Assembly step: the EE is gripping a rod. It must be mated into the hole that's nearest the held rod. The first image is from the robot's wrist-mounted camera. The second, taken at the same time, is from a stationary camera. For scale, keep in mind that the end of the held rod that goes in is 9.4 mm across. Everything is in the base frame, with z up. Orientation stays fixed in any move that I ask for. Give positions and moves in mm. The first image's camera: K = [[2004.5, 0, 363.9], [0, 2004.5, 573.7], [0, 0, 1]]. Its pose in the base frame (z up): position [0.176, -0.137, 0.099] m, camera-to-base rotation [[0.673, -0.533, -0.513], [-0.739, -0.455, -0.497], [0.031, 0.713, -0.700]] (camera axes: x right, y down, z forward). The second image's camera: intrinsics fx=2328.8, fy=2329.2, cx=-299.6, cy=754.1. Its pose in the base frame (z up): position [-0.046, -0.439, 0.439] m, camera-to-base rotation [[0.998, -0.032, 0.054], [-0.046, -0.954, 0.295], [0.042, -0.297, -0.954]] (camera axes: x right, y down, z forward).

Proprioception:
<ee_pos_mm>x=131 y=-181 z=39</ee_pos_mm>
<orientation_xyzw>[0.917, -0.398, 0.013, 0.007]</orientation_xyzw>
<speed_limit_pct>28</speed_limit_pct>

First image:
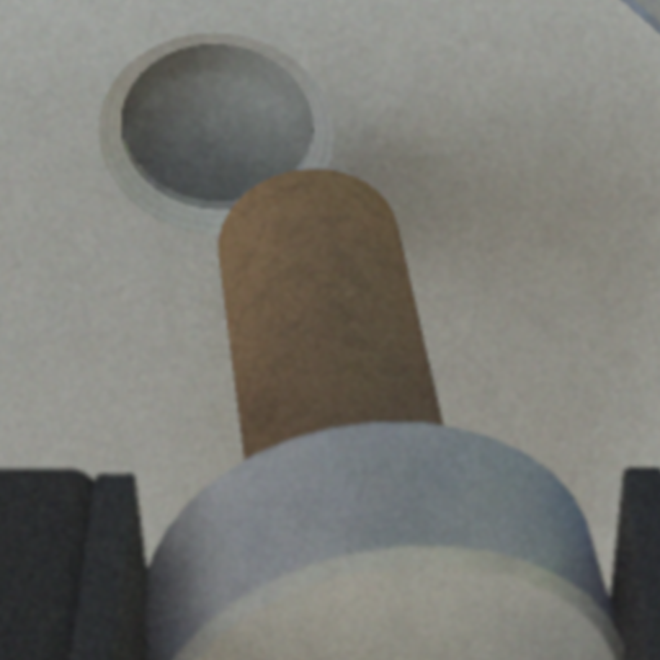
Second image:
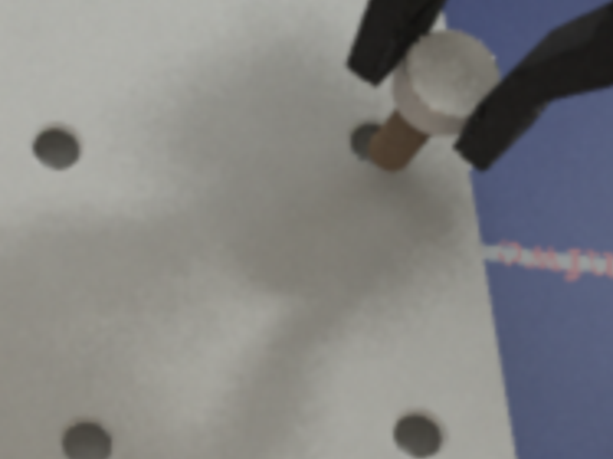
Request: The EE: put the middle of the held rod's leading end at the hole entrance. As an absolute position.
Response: x=130 y=-175 z=34
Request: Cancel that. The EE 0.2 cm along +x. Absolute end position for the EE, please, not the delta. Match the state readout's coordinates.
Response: x=133 y=-181 z=39
